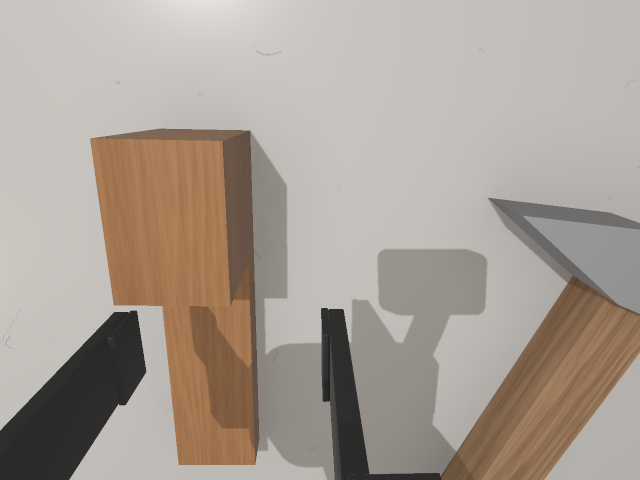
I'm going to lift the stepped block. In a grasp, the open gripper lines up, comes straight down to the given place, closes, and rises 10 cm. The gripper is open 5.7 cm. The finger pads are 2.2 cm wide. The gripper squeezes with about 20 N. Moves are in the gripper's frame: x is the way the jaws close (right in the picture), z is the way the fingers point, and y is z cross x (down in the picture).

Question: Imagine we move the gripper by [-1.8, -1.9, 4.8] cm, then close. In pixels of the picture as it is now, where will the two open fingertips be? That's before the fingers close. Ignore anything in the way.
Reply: [135, 240] and [274, 239]

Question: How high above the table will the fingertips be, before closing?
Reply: 0.9 cm

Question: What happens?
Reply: It's held firmly, and lifts cleanly.
